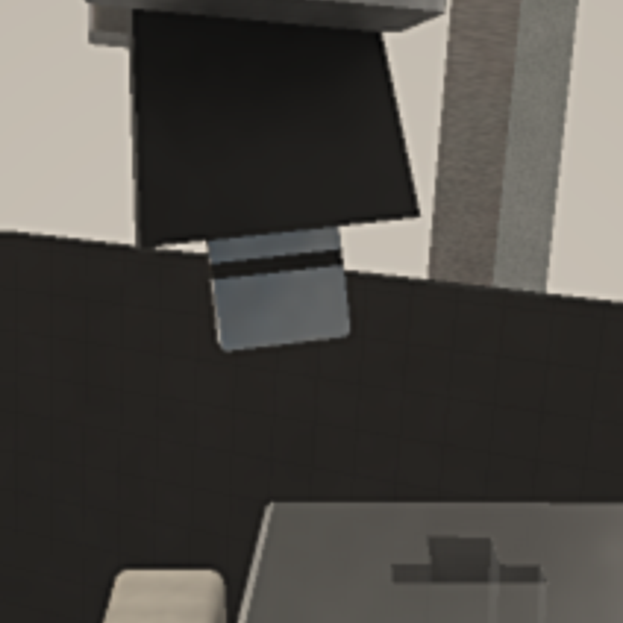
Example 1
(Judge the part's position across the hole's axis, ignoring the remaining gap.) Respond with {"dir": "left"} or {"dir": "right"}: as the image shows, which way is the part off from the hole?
{"dir": "left"}
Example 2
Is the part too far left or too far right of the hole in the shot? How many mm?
Left, 8.7 mm
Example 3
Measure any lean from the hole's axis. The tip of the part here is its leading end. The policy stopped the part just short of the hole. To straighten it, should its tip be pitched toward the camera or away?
Its tip should be pitched away from the camera.
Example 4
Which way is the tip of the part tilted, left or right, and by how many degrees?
Right, 6 degrees
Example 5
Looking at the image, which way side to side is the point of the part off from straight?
Right
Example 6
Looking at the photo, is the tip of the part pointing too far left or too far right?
It's pointing too far right.
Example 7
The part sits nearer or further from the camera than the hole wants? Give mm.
Further, 5.7 mm.
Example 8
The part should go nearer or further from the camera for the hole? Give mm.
Nearer, 5.7 mm.
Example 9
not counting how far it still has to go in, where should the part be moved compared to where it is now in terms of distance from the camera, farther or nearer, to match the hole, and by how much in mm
nearer, 5.7 mm
